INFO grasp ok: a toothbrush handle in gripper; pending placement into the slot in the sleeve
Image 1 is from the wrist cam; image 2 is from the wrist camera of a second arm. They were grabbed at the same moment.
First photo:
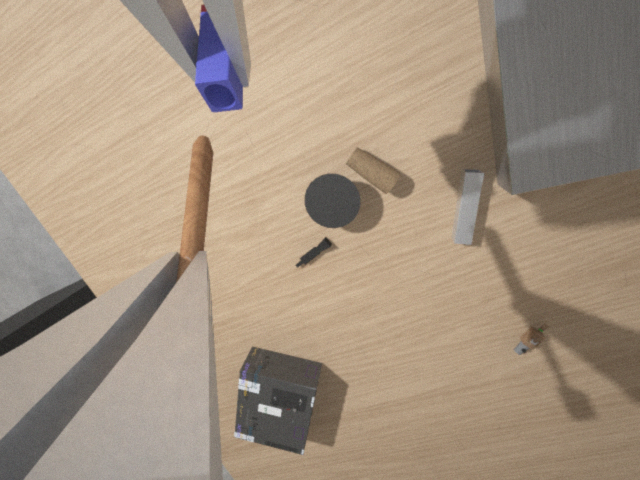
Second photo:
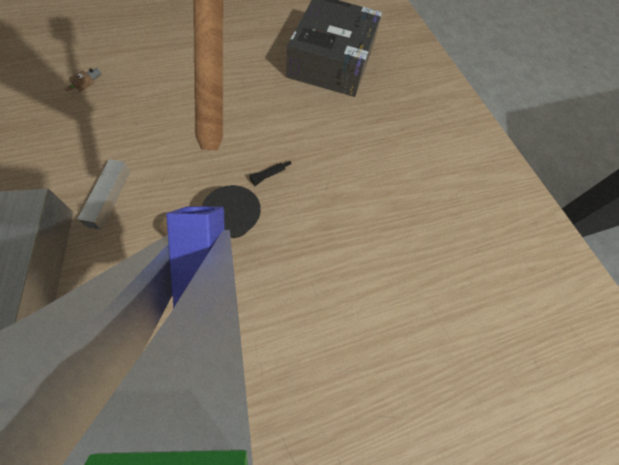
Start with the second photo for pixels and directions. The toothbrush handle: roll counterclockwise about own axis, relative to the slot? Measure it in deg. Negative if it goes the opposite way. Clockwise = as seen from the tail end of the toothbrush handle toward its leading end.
-11

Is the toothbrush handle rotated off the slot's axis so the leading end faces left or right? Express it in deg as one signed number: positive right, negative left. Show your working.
Leading end at [209, 150]
30 mm back along its center line: [208, 48]
If it were straight, that would be at [204, 47]
The difference has a component of 4.1 px right
At about 3.47 px/mm, that's 4.1 / 3.47 = 1.2 mm
Its tail end leans asin(1.2 / 30) = 2° that way, so its leading end points left
Answer: -2

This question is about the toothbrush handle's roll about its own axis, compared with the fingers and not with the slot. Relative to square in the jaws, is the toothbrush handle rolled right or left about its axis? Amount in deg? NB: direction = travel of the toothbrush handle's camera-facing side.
0°

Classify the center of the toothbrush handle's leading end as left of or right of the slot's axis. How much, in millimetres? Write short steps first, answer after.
Leading end at [209, 150], slot at [196, 210]
Gap along the axis ≈ 19.6 mm
Pushed straight in, it lands at [212, 210]
Its miss has a component of 15.4 px right
Scale that way ≈ 3.13 px/mm
Offset = 15.4 / 3.13 = 4.9 mm
Answer: right, 4.9 mm
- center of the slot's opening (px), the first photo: [220, 97]
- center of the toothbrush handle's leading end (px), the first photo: [204, 140]
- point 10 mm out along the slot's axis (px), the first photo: [219, 118]
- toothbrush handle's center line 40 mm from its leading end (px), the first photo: [193, 238]
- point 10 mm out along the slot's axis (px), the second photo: [195, 179]
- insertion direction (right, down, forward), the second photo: [-0.01, 0.98, 0.21]
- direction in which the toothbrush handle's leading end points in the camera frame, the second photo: [-0.06, 0.98, 0.21]
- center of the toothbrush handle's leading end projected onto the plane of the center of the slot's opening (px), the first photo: [207, 98]
